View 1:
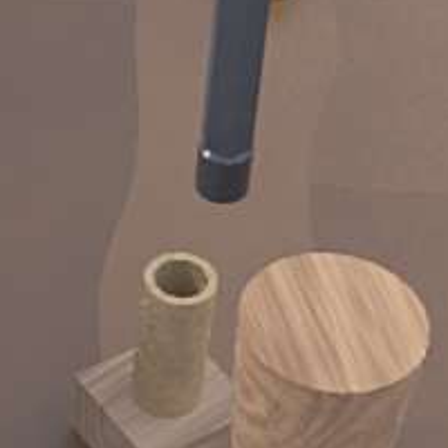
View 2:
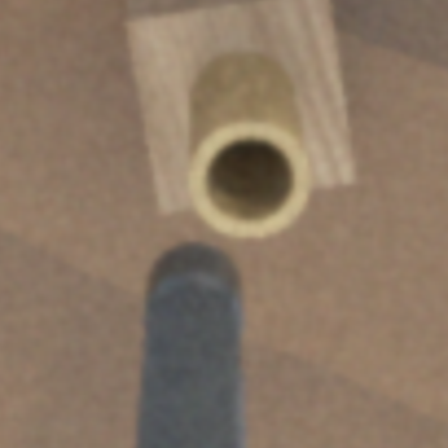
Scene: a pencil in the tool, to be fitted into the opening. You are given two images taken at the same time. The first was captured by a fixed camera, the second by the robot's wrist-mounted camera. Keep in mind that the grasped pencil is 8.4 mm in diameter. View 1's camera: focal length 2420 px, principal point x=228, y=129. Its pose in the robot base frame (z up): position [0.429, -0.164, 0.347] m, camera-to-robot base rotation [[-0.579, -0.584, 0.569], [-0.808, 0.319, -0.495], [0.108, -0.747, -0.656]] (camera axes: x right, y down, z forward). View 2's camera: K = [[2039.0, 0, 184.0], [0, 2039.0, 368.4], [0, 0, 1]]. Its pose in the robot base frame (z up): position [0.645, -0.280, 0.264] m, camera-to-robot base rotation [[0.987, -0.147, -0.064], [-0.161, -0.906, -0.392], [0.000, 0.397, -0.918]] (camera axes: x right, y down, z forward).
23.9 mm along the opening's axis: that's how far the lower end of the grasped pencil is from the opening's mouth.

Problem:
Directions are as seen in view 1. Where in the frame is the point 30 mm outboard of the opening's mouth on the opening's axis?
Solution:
x=199, y=139
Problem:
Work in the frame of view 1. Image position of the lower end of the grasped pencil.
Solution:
x=221, y=189
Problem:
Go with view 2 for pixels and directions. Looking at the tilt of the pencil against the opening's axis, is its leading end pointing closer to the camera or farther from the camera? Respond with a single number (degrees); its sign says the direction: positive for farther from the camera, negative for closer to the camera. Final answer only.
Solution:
2
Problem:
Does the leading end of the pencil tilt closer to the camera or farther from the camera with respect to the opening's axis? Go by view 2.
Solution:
Farther
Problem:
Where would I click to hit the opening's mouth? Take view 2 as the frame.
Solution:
x=249, y=180
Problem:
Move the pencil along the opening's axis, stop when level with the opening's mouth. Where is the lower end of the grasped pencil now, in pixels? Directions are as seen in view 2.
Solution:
x=193, y=196
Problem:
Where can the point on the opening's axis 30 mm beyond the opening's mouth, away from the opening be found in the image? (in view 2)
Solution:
x=260, y=291
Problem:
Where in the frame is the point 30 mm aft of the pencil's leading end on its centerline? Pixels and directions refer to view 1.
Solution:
x=237, y=41
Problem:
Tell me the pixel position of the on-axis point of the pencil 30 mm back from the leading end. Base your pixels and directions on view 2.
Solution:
x=192, y=416
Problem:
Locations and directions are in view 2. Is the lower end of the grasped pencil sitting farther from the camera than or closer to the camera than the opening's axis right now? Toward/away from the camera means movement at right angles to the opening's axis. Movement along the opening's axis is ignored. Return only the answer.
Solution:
Farther
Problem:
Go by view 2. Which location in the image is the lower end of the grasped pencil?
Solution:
x=194, y=284
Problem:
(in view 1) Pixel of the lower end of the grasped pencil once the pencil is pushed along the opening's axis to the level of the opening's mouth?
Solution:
x=205, y=299
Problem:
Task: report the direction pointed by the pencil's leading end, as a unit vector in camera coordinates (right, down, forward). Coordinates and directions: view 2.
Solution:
[0.01, -0.37, 0.93]
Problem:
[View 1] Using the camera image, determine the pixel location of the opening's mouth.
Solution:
x=181, y=278
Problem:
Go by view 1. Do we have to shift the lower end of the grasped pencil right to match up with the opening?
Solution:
No
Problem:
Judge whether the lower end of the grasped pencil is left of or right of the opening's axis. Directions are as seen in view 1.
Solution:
Right
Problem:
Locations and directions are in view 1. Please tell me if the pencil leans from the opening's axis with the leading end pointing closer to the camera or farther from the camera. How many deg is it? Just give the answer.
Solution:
Farther, 1°
